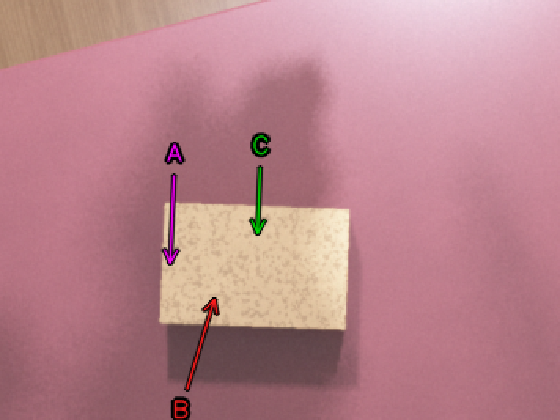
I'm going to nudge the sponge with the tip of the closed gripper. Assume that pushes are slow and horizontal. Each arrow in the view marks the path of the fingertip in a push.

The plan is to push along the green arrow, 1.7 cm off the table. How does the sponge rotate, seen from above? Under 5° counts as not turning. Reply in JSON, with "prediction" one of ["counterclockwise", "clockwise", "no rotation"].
{"prediction": "no rotation"}
